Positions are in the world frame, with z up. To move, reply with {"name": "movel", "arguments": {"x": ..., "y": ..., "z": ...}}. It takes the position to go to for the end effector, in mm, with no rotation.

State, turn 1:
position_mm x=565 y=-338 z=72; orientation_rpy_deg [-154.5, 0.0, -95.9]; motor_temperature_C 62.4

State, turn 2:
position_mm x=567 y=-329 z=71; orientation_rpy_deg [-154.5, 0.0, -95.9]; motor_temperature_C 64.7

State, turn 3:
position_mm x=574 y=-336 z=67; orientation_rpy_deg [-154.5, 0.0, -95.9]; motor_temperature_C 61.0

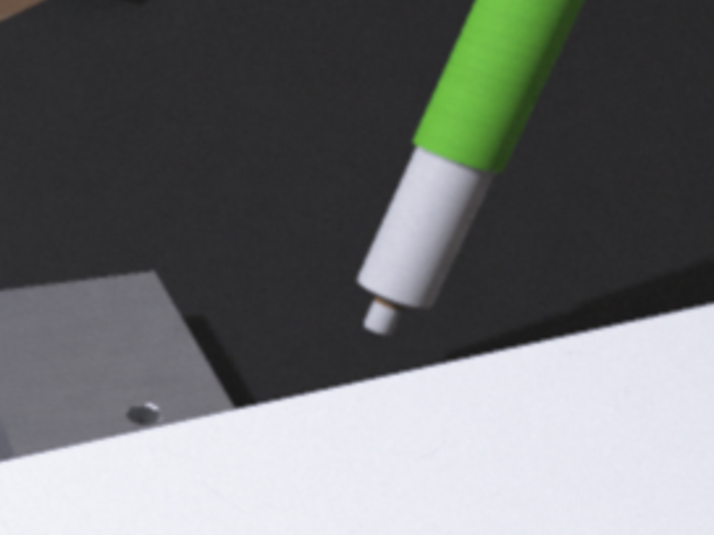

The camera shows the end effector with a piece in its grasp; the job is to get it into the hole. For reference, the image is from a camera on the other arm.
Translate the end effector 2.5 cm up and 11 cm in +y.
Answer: {"name": "movel", "arguments": {"x": 574, "y": -226, "z": 92}}

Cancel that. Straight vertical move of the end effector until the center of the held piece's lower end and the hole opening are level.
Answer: {"name": "movel", "arguments": {"x": 574, "y": -336, "z": 65}}
